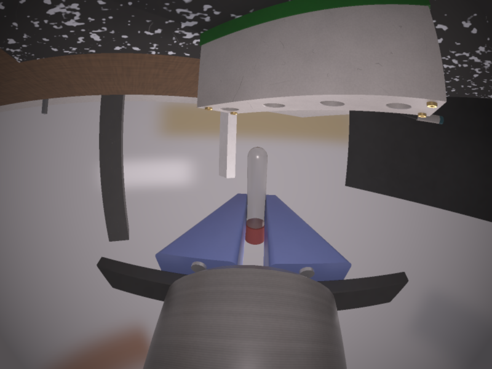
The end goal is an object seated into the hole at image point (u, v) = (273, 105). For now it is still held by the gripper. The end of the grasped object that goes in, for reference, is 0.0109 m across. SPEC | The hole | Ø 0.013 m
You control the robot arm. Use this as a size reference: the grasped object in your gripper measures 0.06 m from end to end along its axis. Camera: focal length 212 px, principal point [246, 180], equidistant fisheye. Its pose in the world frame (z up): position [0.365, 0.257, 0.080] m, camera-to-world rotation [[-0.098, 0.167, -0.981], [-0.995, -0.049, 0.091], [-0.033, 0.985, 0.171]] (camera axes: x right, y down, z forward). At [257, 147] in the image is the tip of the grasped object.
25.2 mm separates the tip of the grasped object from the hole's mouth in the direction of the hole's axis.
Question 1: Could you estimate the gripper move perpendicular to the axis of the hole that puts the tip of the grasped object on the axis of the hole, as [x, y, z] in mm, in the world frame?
[-13.1, -8.1, 0.0]
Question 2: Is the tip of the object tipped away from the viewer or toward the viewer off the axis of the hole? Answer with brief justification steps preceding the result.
Tip at [257, 147]
50 mm back along its center line: [255, 226]
If it were straight, that would be at [253, 235]
The difference has a component of 7.1 px away from the viewer
At about 0.65 px/mm, that's 7.1 / 0.65 = 10.9 mm
Its rear end leans asin(10.9 / 50) = 13° that way, so its tip points toward the viewer
=> Toward
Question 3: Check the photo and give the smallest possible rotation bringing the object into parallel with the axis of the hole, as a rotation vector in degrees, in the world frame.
[0, 13, 0]
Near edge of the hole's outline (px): [274, 103]
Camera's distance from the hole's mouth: 12.8 cm
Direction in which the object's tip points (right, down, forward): [0.01, -0.93, -0.38]
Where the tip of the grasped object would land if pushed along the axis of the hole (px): [259, 100]
